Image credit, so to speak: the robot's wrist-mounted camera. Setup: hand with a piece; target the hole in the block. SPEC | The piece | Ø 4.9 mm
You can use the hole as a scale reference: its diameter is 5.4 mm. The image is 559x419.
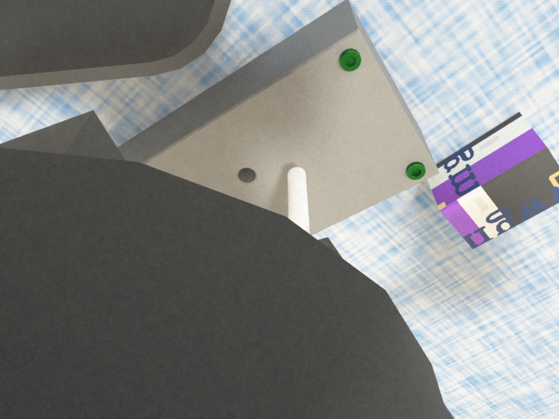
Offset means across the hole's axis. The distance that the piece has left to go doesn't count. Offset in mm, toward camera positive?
8.2 mm

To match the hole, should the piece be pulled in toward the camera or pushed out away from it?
Pushed out

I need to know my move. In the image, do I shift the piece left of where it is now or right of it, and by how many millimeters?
Left of it, 14.3 mm

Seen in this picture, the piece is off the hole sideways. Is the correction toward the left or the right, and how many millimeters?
Toward the left, 14.3 mm
